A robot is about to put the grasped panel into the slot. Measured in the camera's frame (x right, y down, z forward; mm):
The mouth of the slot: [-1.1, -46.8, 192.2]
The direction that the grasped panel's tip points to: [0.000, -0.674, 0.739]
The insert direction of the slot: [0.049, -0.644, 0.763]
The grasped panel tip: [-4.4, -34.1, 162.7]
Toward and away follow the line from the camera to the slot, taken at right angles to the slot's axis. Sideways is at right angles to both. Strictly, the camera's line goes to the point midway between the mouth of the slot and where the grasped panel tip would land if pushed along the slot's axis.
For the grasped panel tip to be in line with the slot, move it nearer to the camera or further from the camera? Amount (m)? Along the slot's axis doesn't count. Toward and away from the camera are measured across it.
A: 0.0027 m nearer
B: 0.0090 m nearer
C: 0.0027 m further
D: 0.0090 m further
D
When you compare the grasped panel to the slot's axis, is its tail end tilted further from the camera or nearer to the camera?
Further
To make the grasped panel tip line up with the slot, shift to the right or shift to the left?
Right
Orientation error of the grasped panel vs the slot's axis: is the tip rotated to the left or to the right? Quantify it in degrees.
Left, 3°
